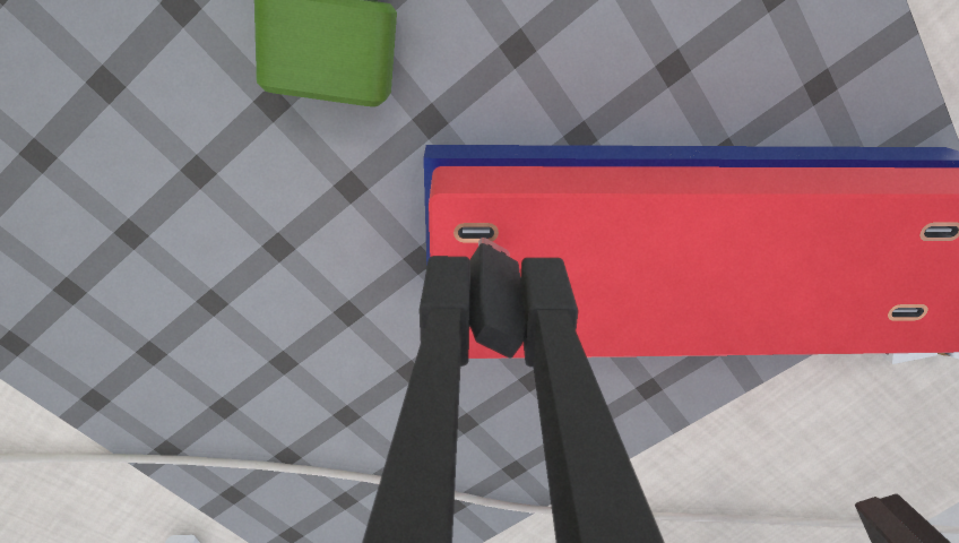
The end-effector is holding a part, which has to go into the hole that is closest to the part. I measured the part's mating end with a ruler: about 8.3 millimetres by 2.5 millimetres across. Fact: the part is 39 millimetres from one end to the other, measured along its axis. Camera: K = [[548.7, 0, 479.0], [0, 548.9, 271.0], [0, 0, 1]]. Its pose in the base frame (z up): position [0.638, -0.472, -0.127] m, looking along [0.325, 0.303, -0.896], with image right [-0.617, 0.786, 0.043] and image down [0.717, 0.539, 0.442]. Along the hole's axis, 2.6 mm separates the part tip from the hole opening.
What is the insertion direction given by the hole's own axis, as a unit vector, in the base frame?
[0.00, 0.00, -1.00]

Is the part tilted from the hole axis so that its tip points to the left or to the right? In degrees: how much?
2.6° right

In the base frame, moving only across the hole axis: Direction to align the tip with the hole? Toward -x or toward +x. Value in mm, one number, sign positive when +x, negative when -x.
0.3

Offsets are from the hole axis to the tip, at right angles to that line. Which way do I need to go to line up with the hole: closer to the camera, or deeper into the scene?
Closer to the camera.

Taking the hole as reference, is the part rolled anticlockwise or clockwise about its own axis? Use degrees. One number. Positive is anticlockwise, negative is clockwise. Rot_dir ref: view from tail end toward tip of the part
-29.6

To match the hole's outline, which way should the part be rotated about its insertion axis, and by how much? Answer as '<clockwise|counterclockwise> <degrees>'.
counterclockwise 29.6

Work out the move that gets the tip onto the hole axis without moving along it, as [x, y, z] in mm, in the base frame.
[0.3, -5.0, 0.0]

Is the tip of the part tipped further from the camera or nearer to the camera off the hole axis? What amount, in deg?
1.3° nearer

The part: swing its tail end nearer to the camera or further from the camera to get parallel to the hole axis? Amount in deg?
1.3° nearer

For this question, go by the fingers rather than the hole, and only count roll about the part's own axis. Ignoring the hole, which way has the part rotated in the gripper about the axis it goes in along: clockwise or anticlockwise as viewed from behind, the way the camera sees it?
clockwise

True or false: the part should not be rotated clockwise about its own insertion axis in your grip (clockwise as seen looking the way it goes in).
True

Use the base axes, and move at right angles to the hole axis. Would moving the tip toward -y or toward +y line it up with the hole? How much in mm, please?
5.0 mm -y
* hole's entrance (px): (476, 232)
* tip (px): (493, 247)
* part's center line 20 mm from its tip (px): (495, 288)
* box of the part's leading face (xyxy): [478, 237, 509, 257]
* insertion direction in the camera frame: [-0.04, -0.44, 0.90]
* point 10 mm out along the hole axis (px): (477, 249)
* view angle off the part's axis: 25.4°
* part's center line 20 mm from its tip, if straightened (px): (500, 286)
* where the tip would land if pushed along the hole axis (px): (493, 243)
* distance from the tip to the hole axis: 5.0 mm
